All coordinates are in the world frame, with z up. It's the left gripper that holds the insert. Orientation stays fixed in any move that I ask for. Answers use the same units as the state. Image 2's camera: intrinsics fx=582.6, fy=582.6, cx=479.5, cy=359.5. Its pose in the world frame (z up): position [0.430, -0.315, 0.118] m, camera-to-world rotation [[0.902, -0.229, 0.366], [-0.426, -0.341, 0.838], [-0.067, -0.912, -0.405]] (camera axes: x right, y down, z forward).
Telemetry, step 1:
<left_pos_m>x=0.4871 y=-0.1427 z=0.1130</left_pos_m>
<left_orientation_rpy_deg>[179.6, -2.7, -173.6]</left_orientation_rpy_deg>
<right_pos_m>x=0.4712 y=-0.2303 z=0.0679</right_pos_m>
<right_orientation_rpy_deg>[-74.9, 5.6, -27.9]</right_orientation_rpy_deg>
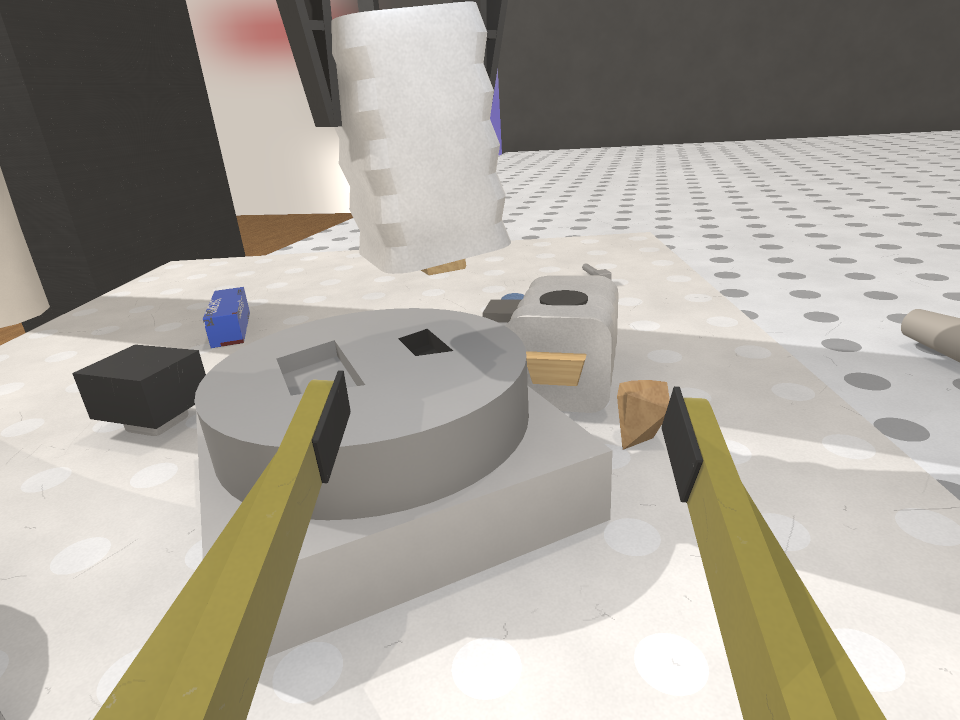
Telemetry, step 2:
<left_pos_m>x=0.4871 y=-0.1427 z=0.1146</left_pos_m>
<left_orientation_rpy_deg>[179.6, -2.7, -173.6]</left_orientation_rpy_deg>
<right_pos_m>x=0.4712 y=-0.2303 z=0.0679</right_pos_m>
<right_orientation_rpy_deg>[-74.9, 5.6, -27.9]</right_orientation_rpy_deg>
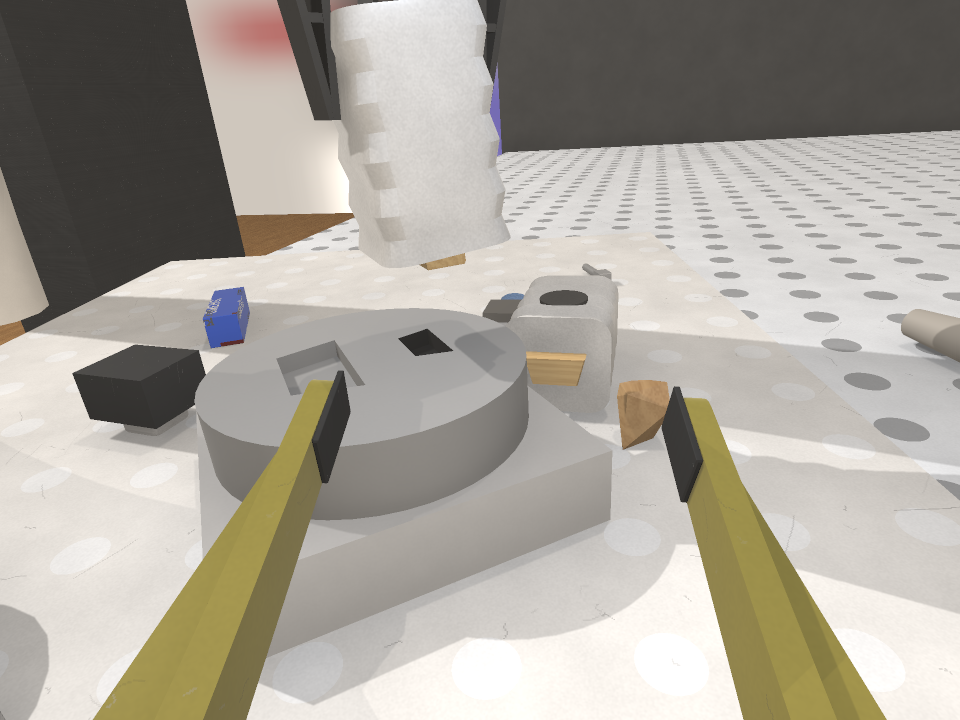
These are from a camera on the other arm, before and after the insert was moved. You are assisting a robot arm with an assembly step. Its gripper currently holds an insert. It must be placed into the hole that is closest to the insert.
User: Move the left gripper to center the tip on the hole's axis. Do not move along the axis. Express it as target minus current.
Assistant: x=-0.0069 y=0.0003 z=0.0000
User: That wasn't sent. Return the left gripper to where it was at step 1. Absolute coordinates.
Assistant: x=0.4871 y=-0.1427 z=0.1130
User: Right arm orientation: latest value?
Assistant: [-74.9, 5.6, -27.9]
